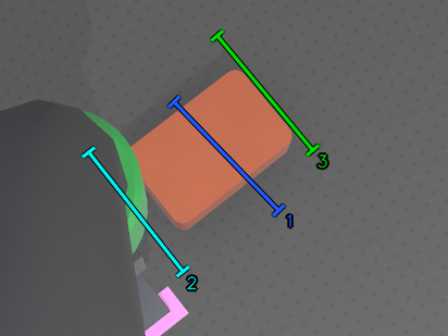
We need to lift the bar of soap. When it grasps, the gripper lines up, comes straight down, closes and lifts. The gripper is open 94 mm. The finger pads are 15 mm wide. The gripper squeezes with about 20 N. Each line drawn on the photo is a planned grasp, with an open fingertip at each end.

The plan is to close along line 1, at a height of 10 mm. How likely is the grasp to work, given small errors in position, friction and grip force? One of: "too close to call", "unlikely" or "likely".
likely
